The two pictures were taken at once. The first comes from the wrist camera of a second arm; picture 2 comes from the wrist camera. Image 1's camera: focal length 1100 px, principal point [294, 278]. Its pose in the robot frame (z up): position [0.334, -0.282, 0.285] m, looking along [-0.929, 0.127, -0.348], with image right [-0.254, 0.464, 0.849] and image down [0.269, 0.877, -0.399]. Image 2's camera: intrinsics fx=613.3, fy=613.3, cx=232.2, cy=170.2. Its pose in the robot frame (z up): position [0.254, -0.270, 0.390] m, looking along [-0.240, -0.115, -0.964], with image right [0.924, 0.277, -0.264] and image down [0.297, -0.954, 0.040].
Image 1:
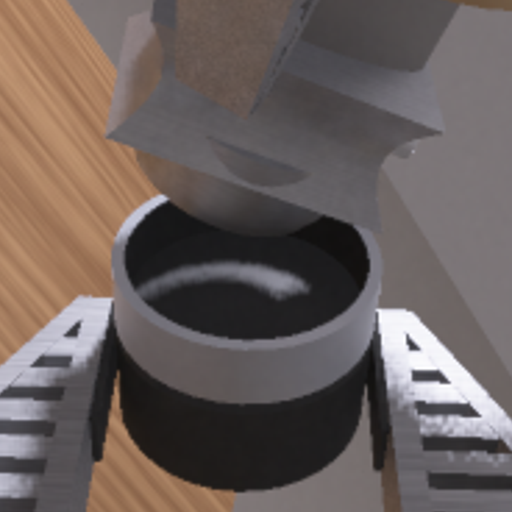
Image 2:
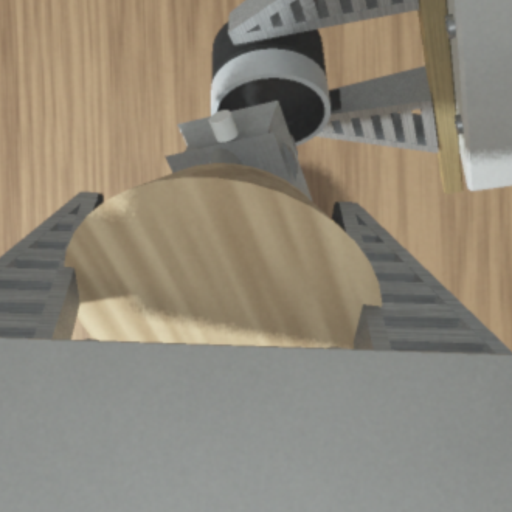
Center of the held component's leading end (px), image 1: [225, 170]
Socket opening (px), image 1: [247, 255]
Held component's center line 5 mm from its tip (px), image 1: [242, 135]
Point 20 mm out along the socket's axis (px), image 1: [254, 97]
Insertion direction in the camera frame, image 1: [-0.06, 0.76, 0.65]
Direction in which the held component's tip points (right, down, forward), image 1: [-0.41, 0.71, 0.58]
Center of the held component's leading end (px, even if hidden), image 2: [249, 148]
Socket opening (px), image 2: [270, 115]
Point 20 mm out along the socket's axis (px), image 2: [273, 182]
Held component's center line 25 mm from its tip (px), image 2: [237, 212]
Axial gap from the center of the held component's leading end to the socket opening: 6.6 mm
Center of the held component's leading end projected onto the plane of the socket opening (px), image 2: [249, 127]
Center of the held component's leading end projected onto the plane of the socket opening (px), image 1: [224, 218]
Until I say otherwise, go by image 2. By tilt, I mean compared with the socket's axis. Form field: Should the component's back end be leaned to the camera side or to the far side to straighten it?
The back end should be leaned 20° to the far side.
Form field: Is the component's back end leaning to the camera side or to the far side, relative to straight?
The back end leans 20° to the camera side.
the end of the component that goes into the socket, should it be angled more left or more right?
left
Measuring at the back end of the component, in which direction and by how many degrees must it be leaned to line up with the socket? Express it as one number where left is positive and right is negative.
-7°
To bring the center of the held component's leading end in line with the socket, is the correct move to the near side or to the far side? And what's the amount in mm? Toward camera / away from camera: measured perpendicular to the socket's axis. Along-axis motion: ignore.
Near side, 4.5 mm
